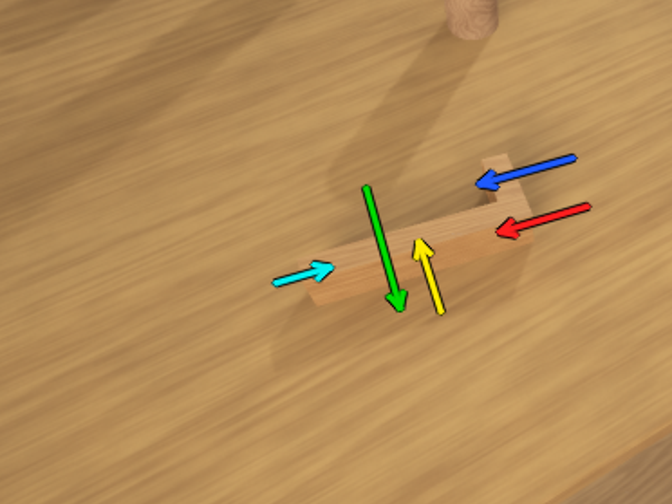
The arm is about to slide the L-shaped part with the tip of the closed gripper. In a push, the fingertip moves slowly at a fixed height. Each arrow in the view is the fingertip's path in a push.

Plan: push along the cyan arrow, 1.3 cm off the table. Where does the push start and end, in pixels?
From (275, 283) to (329, 267)

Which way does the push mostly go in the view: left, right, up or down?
right

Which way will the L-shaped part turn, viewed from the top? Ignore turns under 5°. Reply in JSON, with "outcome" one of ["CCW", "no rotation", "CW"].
{"outcome": "no rotation"}
